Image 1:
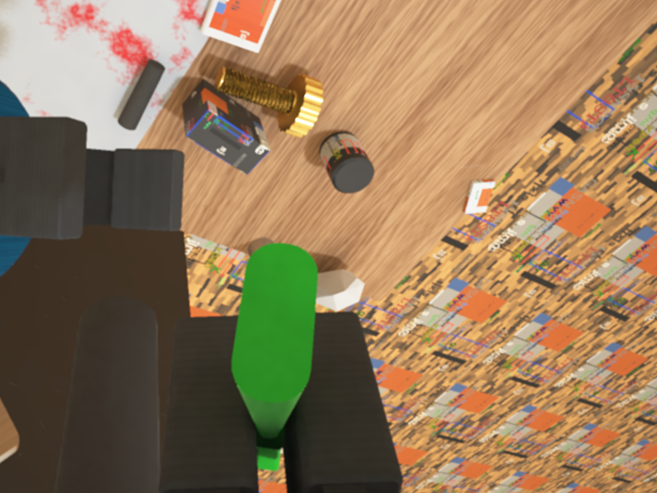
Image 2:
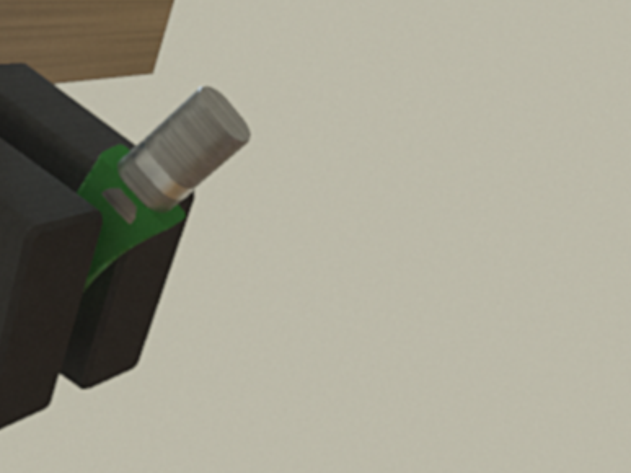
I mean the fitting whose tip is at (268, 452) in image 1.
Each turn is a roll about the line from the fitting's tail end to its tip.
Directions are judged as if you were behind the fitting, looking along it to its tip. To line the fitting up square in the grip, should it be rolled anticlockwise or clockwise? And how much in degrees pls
anticlockwise, 10°
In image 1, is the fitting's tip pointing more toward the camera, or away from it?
away
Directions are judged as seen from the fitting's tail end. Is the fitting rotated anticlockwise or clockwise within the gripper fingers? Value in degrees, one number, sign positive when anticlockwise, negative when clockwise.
-10
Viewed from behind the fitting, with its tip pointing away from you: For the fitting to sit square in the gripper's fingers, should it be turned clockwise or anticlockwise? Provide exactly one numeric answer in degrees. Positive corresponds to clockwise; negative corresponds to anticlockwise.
-10
